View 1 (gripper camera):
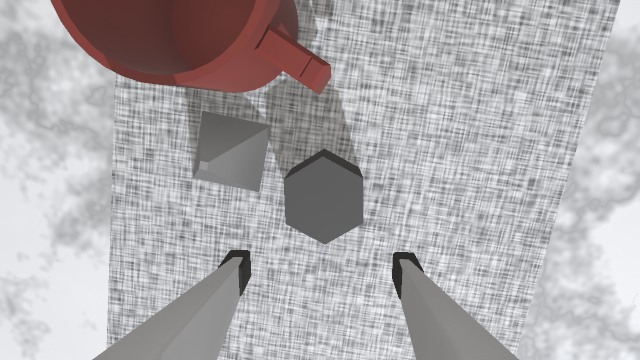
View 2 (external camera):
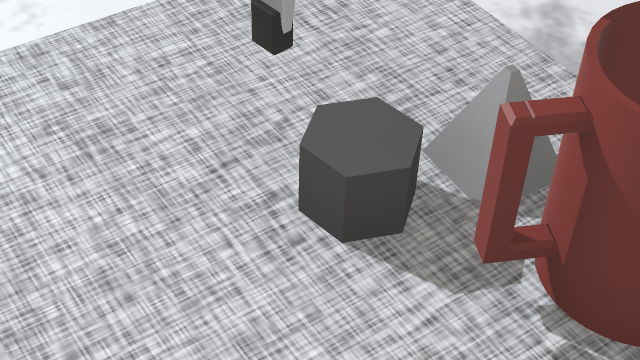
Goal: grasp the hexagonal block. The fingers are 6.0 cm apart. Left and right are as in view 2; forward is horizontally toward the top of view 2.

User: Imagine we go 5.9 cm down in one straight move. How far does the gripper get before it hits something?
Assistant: All the way
